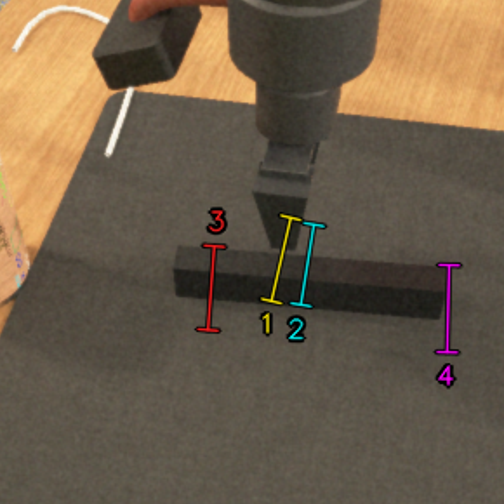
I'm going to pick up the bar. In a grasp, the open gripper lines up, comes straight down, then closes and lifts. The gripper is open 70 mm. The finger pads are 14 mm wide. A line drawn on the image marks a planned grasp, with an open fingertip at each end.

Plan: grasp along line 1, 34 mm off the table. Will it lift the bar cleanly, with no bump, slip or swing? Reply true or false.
false
